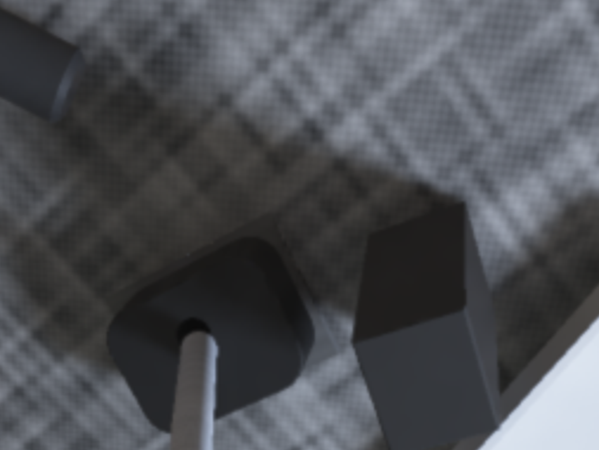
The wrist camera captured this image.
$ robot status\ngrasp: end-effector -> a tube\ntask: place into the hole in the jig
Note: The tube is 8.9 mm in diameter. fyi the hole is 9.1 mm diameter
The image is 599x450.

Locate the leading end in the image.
[198, 348]
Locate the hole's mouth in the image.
[193, 335]
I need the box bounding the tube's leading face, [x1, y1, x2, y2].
[181, 331, 216, 365]
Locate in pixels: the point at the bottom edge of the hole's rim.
[193, 352]
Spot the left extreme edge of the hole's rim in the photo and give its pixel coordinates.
[176, 333]
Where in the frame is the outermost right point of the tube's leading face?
[216, 349]
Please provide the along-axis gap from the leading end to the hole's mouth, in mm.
1
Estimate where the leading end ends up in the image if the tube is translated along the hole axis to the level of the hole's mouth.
[199, 347]
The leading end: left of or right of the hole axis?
right
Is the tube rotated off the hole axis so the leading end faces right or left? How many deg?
11.5 deg left
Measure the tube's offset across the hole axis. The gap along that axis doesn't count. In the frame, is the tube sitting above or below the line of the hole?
Below
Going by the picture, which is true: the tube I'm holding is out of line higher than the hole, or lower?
lower
